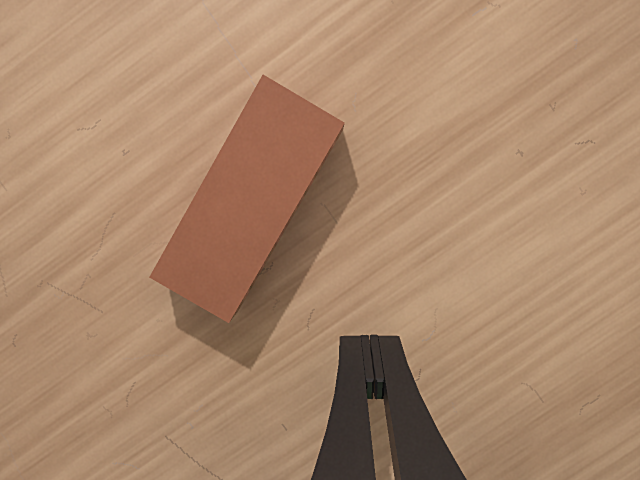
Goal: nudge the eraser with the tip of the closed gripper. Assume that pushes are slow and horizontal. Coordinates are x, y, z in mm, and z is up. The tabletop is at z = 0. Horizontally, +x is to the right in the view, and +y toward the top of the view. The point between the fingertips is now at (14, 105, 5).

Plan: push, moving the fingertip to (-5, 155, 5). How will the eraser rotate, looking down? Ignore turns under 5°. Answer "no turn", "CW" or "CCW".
CCW

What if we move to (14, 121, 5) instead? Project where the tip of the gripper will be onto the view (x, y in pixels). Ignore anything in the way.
(369, 276)

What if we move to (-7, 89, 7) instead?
(281, 411)
